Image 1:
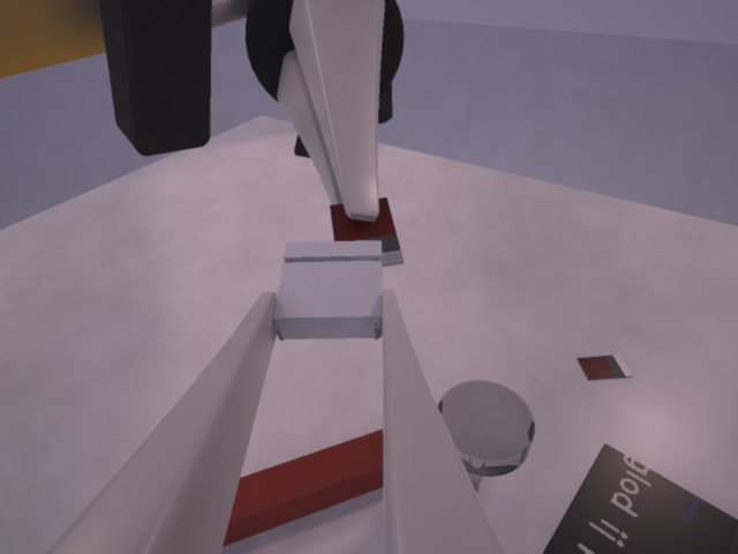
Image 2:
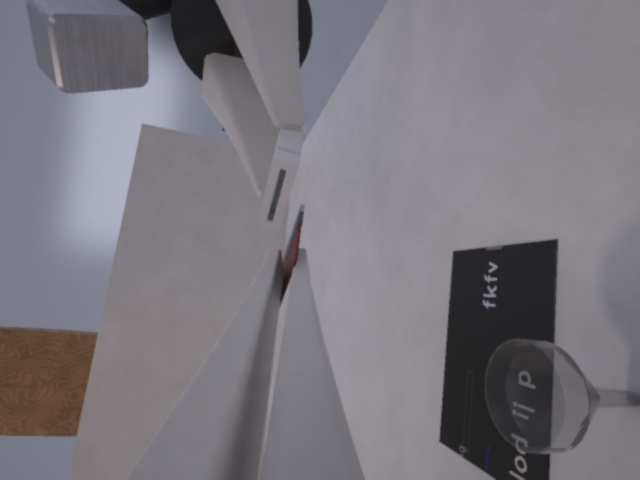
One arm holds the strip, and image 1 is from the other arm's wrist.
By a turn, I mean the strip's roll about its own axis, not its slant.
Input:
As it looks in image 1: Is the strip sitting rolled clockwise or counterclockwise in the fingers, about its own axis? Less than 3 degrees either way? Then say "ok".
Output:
counterclockwise

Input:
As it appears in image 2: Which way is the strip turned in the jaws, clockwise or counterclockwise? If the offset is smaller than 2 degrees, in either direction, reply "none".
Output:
clockwise

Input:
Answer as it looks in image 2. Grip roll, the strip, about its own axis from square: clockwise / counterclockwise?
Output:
clockwise

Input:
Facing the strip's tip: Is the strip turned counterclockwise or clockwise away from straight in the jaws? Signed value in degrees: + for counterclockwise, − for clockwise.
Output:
+22
